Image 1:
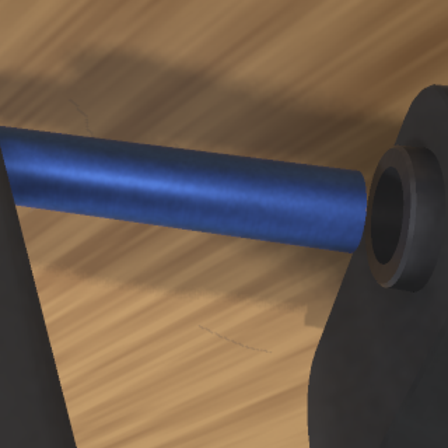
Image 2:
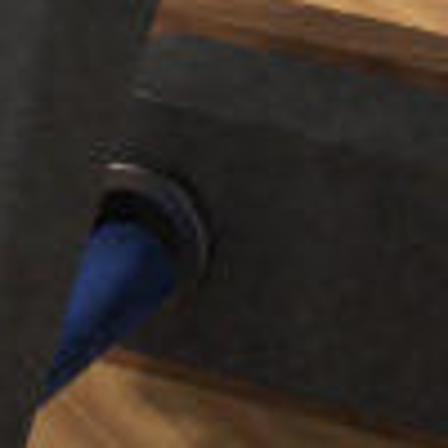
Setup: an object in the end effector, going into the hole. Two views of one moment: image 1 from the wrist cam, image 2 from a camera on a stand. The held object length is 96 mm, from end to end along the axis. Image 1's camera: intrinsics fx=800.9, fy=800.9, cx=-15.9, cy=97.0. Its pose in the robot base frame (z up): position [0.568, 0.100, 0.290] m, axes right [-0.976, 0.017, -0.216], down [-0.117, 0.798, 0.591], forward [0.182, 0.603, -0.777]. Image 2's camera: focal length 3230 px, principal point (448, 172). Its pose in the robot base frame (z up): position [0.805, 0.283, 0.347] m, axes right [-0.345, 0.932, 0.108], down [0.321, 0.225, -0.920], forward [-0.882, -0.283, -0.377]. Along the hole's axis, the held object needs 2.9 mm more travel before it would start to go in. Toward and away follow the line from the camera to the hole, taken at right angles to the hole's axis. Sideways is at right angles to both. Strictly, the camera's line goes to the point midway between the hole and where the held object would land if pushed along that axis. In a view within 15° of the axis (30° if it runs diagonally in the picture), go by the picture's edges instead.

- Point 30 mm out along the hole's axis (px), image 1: (119, 179)
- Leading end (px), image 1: (353, 211)
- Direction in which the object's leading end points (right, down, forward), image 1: [0.98, 0.12, -0.18]
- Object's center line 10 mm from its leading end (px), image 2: (84, 305)
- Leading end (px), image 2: (129, 269)
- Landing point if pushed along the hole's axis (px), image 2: (142, 259)
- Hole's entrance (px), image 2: (129, 241)
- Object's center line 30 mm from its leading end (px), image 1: (95, 177)
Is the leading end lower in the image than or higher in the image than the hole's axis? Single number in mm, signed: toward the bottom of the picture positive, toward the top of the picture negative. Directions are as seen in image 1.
0.1
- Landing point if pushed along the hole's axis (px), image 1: (380, 215)
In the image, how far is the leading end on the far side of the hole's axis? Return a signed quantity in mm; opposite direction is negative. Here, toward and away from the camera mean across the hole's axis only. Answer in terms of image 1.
2.2
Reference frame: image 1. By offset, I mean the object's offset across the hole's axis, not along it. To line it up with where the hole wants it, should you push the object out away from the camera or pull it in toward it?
Pull in
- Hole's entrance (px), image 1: (386, 215)
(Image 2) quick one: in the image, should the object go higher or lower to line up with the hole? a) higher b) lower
a
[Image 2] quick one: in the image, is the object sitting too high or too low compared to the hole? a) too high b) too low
b
